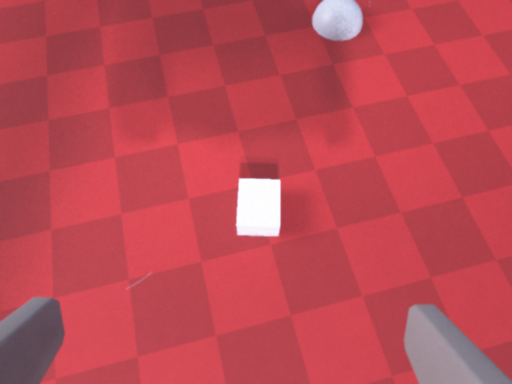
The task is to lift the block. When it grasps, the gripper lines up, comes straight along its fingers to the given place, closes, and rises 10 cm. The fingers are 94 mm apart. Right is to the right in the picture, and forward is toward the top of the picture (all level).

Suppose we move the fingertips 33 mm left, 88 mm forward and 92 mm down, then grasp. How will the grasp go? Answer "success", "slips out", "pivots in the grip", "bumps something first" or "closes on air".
bumps something first

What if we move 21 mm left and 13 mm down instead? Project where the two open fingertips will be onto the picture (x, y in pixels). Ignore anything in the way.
(11, 324) and (321, 330)

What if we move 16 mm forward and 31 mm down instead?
(110, 284) and (368, 289)

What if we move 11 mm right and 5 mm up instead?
(96, 314) and (456, 321)

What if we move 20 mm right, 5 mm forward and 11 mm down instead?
(148, 306) and (458, 312)
